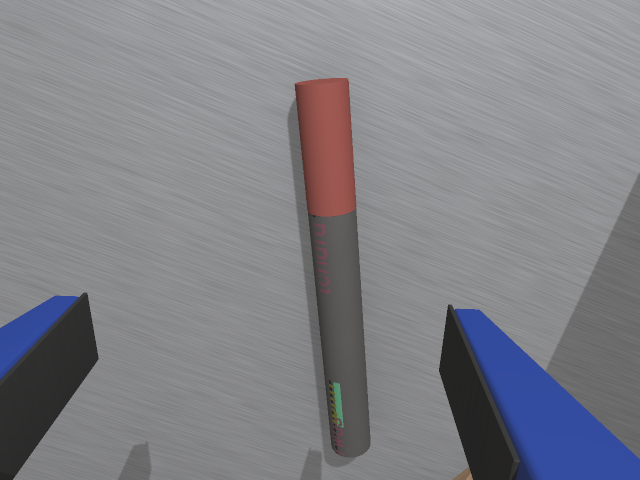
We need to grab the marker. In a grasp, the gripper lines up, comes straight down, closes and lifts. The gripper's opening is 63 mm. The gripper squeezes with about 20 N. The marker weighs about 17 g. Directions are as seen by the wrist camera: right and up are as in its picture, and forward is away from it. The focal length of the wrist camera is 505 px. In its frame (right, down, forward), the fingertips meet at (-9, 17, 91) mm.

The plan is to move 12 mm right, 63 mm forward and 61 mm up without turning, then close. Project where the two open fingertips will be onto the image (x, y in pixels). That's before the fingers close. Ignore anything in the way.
(225, 90) and (432, 96)

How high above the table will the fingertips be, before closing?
6 mm

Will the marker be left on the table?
No

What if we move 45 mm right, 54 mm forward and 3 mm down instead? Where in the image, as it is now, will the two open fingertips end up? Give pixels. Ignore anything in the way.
(333, 303) and (553, 311)

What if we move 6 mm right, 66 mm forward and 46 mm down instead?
(206, 437) and (409, 445)

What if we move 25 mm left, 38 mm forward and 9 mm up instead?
(62, 267) and (309, 275)

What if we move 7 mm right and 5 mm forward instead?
(143, 322) and (475, 333)
